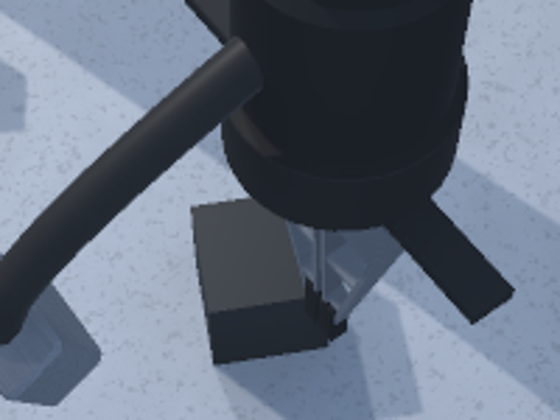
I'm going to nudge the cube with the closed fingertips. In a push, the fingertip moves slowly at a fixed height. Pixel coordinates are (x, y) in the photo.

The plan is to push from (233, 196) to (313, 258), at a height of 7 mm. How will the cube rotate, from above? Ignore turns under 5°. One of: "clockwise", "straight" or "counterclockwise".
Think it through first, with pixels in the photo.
In the photo, it goes mostly right.
The center of mass is at (260, 278). Projected to the push's height, it's at (261, 296).
The push's line passes above the center of mass.
Pushing right, above the center of mass, turns it clockwise.
Answer: clockwise
